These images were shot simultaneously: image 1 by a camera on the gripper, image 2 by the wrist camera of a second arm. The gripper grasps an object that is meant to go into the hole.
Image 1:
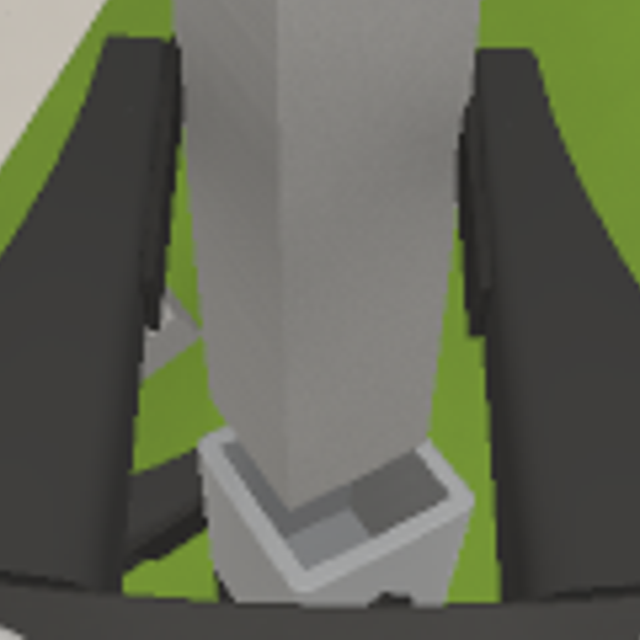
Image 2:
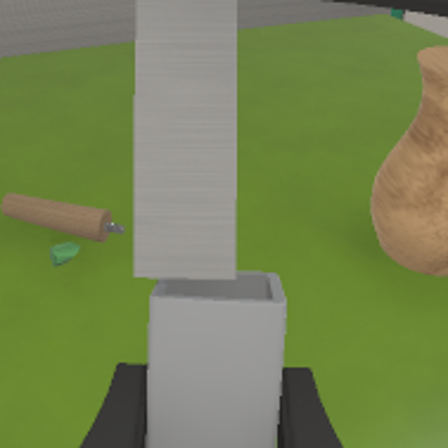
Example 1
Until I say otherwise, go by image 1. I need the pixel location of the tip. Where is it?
(317, 421)
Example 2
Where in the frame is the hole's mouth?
(334, 473)
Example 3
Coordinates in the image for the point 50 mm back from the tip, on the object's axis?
(319, 141)
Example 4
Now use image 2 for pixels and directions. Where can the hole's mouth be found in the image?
(219, 284)
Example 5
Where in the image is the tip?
(187, 267)
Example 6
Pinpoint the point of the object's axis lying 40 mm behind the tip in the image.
(189, 36)
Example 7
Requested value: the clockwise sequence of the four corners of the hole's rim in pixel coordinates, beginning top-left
(173, 269), (267, 274), (273, 299), (163, 294)
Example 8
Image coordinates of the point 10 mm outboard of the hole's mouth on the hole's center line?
(222, 227)
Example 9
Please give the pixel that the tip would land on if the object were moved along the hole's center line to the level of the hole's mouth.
(187, 280)
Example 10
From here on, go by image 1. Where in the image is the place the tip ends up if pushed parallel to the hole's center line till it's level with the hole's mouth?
(316, 430)
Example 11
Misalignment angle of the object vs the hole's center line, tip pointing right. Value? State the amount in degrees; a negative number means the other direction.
1
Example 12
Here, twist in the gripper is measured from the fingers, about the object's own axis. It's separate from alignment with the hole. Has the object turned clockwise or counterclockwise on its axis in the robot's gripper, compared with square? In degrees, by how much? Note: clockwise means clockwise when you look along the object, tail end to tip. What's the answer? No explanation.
counterclockwise, 32 deg
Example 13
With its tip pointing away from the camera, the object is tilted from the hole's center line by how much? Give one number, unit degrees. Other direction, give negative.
-2
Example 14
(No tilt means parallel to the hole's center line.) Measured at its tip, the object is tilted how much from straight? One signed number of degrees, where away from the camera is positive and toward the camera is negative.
-2°
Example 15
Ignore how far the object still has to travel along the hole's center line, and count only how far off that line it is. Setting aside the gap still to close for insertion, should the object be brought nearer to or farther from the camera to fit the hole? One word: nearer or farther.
nearer
